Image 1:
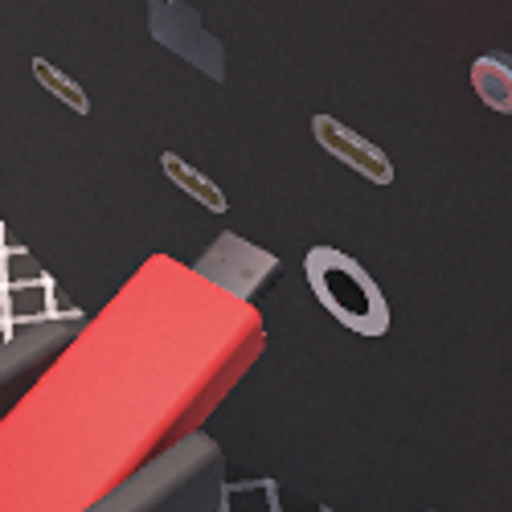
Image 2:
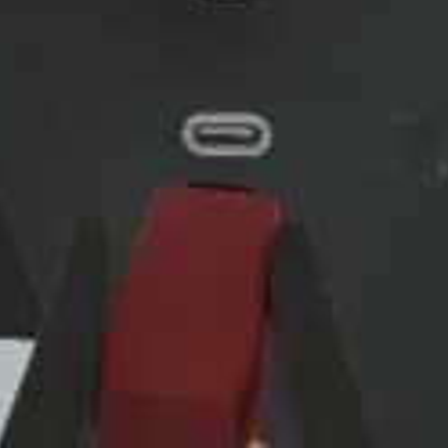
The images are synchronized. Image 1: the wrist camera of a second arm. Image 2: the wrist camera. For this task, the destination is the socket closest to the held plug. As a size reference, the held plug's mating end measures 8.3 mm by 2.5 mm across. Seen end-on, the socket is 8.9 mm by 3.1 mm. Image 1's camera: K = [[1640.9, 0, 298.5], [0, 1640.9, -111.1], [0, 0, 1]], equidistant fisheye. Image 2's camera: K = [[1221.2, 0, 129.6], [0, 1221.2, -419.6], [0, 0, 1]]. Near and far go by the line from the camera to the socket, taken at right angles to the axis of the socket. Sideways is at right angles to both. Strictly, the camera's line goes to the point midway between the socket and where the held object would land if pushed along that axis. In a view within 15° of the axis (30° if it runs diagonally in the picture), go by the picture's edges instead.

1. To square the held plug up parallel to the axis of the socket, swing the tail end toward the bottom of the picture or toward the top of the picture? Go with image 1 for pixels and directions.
up

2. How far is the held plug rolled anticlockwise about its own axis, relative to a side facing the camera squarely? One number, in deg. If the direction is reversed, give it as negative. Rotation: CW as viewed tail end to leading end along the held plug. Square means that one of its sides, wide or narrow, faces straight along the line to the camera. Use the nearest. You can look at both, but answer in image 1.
26

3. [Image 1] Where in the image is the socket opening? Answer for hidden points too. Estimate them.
(352, 149)

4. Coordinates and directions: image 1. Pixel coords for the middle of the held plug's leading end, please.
(253, 249)

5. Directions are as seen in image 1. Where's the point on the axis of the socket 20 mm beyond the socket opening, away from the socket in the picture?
(218, 257)

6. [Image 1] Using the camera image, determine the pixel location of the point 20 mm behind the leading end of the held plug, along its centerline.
(128, 393)

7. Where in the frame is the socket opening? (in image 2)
(227, 134)

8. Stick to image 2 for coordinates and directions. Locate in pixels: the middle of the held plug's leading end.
(221, 194)

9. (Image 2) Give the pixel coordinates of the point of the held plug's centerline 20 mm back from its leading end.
(202, 279)

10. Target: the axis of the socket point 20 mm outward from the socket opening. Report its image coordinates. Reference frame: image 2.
(232, 224)

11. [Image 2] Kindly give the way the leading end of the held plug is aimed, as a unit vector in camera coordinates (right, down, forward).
[0.17, 0.08, 0.98]

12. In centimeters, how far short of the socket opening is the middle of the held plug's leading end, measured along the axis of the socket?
1.61 cm

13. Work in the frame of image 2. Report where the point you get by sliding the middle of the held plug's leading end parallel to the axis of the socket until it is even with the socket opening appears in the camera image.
(218, 125)

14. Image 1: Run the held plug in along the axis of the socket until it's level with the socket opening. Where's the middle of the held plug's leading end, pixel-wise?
(360, 161)
